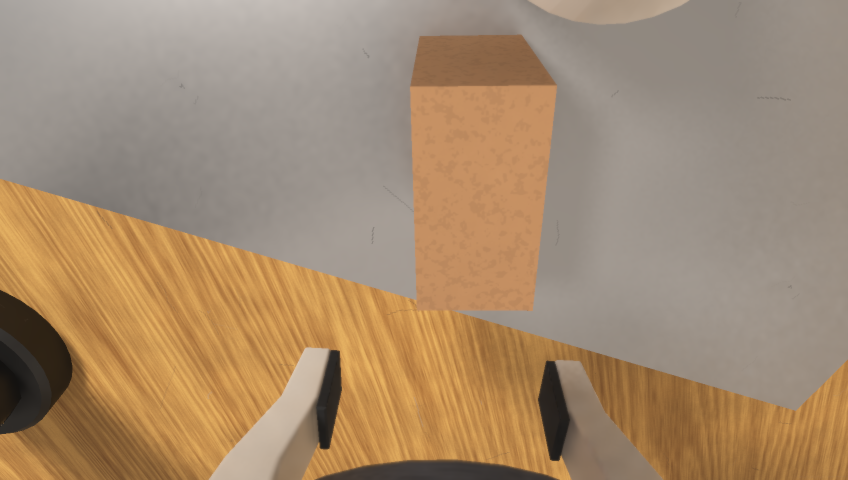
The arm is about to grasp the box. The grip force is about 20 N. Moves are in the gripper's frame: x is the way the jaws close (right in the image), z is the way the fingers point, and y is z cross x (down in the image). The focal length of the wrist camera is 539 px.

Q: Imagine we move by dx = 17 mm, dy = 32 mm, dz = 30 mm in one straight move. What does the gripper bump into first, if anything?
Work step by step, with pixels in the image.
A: Path of the gripper's tip: (441, 374) to (487, 383)
Height above the table: 104 mm to 74 mm
Nothing is in the way.
Answer: Nothing

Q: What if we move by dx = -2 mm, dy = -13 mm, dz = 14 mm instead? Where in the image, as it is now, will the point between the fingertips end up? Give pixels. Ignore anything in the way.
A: (438, 301)

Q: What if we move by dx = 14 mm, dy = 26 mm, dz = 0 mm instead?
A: (484, 443)
